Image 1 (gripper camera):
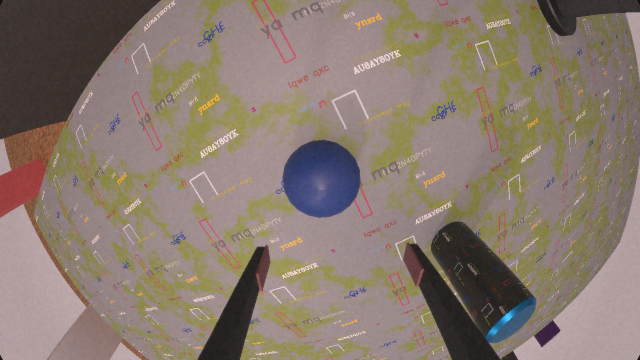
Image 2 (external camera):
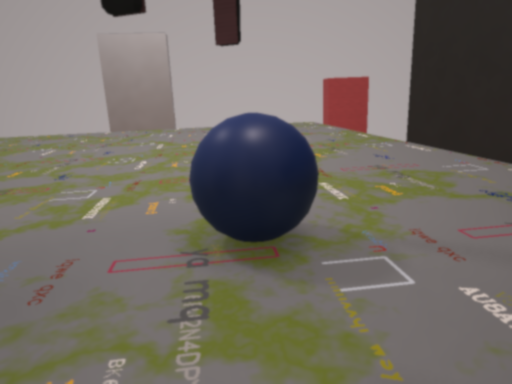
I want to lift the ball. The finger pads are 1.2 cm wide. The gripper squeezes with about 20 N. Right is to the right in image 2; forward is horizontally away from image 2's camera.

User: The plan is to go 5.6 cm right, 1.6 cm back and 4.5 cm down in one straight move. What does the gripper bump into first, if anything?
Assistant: Nothing
